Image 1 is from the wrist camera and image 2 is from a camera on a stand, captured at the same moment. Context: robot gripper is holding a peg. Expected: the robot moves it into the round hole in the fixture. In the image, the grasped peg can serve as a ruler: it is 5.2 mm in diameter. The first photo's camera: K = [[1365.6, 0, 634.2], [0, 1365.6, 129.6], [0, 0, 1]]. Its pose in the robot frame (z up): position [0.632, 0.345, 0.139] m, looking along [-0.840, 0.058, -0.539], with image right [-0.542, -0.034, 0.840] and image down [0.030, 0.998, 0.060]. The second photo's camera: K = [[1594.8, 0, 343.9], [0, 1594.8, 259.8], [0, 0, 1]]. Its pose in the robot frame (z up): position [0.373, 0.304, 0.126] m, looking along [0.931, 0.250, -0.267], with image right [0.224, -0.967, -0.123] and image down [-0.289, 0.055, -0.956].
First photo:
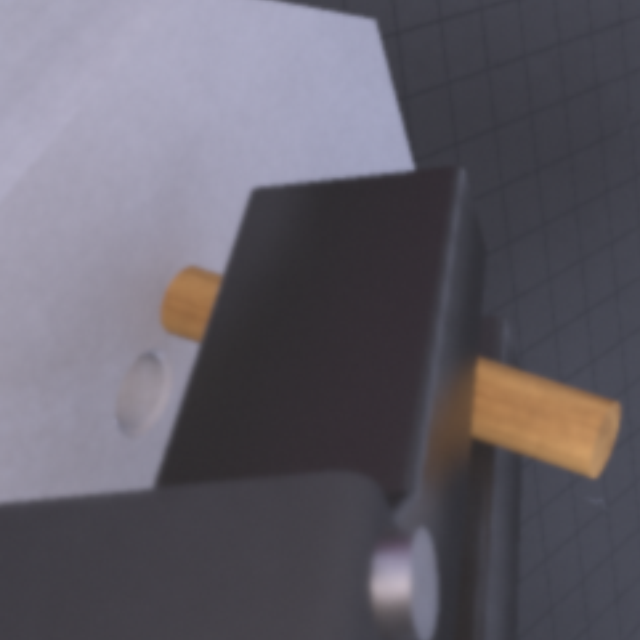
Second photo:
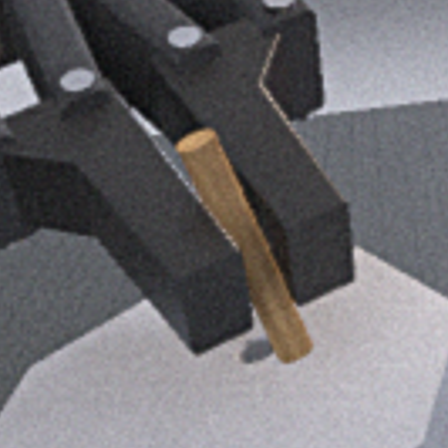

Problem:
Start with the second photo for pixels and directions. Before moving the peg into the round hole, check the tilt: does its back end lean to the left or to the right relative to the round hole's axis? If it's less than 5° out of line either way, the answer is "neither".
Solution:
neither
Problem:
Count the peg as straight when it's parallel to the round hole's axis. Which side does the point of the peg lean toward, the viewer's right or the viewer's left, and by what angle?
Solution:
The viewer's right, 3°
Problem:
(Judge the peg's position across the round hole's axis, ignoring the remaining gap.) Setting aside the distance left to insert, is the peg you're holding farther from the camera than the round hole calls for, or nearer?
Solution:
Nearer
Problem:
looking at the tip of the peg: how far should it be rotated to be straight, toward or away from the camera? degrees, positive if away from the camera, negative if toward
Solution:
+2°
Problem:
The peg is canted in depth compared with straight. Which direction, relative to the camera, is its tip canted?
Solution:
Toward the camera
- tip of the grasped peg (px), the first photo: (183, 299)
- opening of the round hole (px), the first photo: (145, 393)
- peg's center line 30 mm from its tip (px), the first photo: (560, 424)
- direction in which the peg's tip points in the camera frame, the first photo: [-0.93, -0.24, 0.28]
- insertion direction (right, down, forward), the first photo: [-0.94, -0.19, 0.27]
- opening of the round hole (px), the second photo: (256, 348)
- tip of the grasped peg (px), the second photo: (295, 351)
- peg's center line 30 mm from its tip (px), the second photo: (205, 162)
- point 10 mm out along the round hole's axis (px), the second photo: (231, 289)
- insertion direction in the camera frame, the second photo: [0.32, 0.82, 0.48]
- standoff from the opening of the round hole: 0 mm
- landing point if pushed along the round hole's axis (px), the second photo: (296, 353)
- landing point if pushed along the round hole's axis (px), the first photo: (180, 298)
